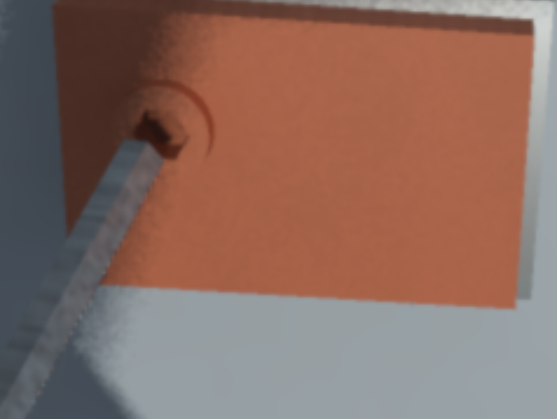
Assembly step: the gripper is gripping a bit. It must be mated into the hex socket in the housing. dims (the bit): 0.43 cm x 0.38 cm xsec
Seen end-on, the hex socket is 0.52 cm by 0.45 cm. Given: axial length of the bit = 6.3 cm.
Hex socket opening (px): (160, 135)
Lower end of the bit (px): (142, 155)
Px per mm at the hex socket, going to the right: 11.0
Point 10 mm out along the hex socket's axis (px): (138, 166)
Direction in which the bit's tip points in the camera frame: [0.23, -0.78, 0.58]
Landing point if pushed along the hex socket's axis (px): (158, 133)
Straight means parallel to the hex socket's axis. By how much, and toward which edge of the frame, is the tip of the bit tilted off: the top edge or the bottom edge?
25° toward the top edge
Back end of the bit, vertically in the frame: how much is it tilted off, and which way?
25°, down
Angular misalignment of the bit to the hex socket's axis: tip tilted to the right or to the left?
Right
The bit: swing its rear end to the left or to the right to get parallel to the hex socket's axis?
Right
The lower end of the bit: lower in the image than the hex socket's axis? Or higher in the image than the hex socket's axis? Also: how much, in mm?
0.1 mm higher
